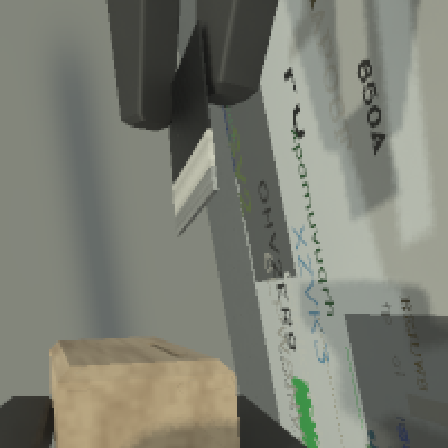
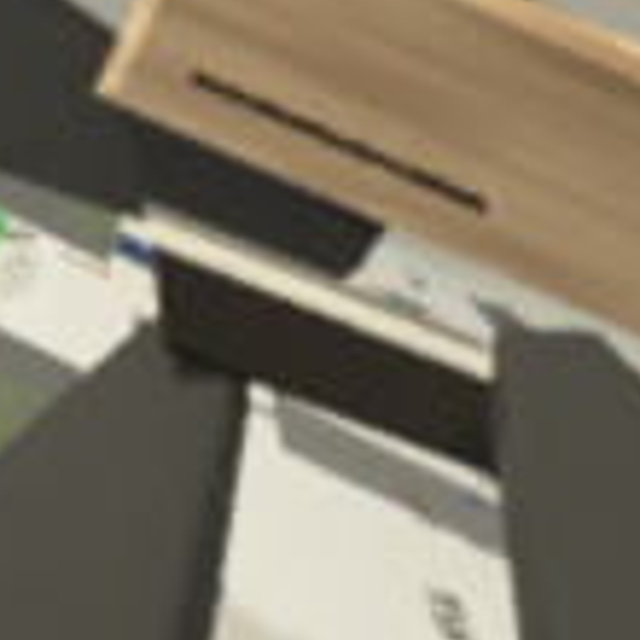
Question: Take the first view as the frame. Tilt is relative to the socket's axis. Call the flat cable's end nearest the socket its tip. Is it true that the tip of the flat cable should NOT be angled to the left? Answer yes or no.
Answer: no

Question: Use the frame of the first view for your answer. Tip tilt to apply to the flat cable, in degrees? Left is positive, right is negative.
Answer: +2°

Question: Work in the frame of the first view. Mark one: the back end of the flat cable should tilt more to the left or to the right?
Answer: right

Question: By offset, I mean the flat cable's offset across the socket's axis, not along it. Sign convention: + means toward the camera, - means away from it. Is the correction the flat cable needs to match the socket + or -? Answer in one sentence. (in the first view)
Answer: The correction is +.

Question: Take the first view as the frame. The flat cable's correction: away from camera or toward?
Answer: Toward the camera.

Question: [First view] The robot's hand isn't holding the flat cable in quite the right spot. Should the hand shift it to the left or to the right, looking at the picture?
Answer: It should shift it to the left.

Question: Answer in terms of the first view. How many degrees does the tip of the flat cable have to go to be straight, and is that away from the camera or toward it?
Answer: 8°, away from the camera

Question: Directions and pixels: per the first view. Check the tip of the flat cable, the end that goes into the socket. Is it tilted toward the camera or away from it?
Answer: Toward the camera
